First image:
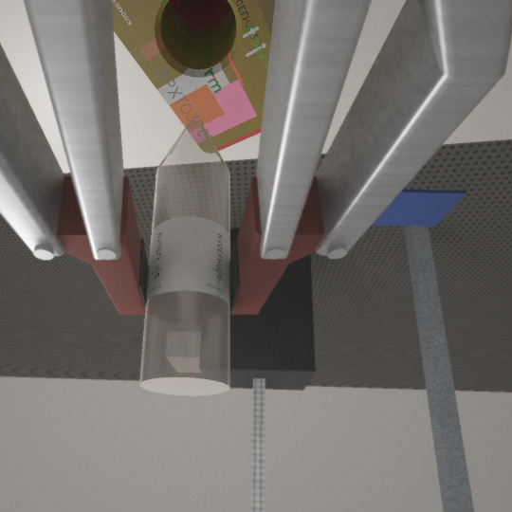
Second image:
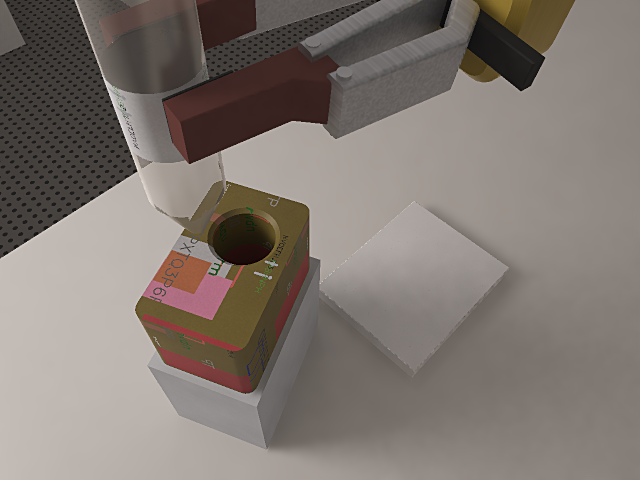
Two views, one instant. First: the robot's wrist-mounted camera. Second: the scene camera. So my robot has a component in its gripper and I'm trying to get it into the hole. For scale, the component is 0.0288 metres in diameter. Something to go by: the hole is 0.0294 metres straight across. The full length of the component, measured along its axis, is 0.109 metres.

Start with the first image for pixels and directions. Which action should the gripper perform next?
Move the component 0.19 cm left and 2.01 cm towards the camera. Then slide it straight in.
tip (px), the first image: (195, 127)
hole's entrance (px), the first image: (197, 35)
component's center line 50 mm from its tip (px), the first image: (190, 230)
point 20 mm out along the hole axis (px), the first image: (194, 72)
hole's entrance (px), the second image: (243, 235)
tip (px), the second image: (197, 226)
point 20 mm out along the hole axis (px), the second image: (239, 208)
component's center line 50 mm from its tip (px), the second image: (174, 139)
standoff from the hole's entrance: 2.41 cm
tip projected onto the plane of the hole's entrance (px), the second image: (206, 258)
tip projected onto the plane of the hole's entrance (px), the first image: (198, 85)
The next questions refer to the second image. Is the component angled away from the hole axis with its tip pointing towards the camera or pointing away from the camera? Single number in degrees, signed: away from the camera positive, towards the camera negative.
2
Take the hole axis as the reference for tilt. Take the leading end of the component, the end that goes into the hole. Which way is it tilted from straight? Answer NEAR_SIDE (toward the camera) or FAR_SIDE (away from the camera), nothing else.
FAR_SIDE
